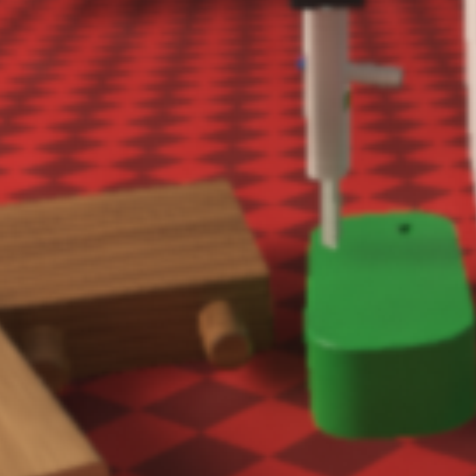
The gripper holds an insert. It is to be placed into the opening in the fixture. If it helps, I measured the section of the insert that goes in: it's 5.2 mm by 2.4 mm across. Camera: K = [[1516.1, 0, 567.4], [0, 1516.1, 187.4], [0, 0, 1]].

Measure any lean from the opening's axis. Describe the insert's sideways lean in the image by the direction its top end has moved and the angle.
Right, 3°
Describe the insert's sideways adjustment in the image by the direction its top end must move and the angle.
Left, 3°
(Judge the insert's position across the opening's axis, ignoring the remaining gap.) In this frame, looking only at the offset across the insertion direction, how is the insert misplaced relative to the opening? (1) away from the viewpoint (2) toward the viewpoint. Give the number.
2
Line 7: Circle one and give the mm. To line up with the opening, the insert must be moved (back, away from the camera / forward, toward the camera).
Back, away from the camera, 10.8 mm
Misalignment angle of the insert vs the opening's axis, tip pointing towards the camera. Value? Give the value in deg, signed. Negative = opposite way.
-10
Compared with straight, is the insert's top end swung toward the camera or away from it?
The top end is swung toward the camera.
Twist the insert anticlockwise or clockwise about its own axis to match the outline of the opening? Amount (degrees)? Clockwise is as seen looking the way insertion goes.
Can't tell exactly from this view: somewhere between 4° anticlockwise and 59° anticlockwise. I'd look again from closer, or from another side.
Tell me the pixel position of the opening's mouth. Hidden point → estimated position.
(405, 228)
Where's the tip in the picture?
(331, 241)
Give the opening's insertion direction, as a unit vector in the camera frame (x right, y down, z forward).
[0.02, 0.95, 0.30]
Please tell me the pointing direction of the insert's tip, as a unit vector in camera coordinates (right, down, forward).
[-0.05, 0.89, 0.45]
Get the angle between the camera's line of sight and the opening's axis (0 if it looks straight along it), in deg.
71°
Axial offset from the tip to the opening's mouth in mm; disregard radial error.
2.2 mm
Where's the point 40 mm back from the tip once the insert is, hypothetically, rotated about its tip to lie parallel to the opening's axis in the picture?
(316, 20)
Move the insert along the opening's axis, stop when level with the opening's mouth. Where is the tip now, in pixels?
(332, 252)
